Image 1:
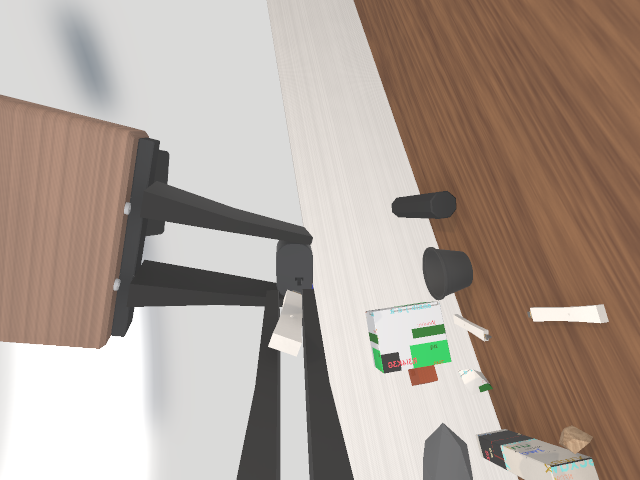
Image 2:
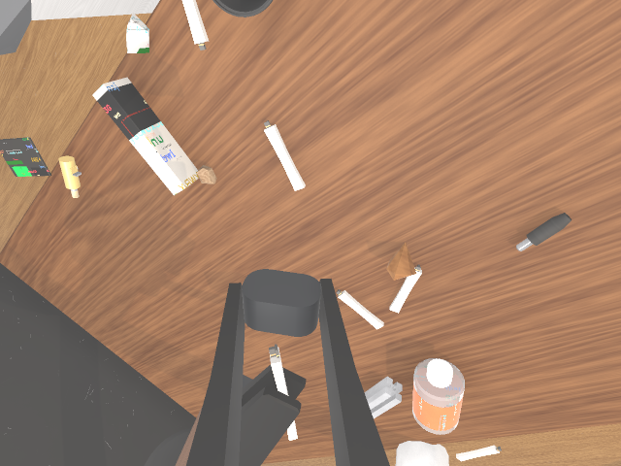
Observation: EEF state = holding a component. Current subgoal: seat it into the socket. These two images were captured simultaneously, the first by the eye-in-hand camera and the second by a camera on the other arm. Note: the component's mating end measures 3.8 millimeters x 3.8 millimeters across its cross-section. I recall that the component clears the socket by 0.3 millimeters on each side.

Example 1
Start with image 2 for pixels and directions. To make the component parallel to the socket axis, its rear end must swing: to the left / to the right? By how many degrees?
9° left
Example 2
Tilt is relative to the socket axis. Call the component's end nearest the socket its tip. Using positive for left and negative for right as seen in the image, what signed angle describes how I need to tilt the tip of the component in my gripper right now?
-9°
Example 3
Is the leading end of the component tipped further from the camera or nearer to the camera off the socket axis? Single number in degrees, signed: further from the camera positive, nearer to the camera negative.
+8
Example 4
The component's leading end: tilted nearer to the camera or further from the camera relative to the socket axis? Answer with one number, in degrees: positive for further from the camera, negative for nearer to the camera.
+8
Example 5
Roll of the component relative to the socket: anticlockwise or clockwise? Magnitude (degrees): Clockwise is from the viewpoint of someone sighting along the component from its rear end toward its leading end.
Unclear from this view: somewhere between 38° clockwise and 7° clockwise. I'd look again from closer, or from another side.
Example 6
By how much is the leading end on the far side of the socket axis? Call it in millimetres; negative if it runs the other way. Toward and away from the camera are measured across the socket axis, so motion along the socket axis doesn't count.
-3.0
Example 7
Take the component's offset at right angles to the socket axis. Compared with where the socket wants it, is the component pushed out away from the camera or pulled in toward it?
Pulled in
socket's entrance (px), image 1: [299, 281]
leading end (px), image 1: [295, 295]
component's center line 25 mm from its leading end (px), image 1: [292, 311]
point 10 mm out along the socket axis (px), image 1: [300, 290]
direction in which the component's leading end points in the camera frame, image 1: [-0.01, -0.10, 0.99]
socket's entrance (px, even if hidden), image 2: [269, 310]
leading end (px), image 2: [273, 347]
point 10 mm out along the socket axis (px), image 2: [269, 327]
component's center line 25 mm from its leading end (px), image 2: [282, 387]
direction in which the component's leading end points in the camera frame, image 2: [-0.12, -0.89, -0.45]
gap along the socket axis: 19.7 mm
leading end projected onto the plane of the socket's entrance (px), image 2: [272, 315]
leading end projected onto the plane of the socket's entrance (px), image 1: [294, 277]
